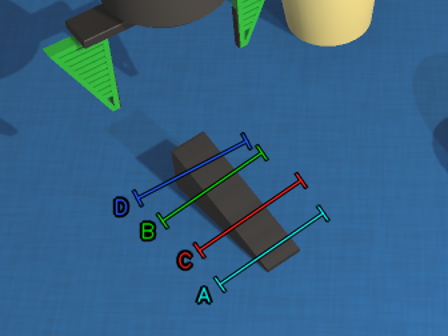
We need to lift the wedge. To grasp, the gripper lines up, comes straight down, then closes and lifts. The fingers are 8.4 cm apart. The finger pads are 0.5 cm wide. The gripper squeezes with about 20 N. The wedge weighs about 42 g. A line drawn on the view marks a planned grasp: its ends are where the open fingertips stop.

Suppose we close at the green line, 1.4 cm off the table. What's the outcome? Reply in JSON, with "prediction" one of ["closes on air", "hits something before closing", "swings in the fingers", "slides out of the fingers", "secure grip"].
{"prediction": "secure grip"}
